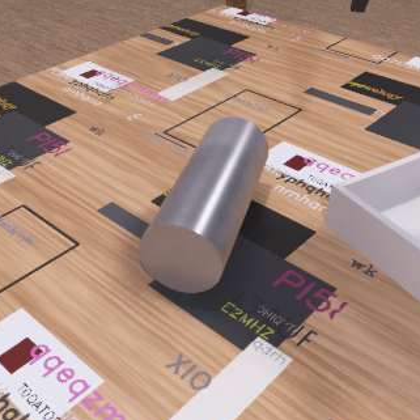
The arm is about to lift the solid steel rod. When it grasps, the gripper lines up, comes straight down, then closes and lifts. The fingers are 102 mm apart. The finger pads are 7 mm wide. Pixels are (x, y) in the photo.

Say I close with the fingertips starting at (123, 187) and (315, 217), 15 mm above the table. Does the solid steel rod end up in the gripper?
Yes
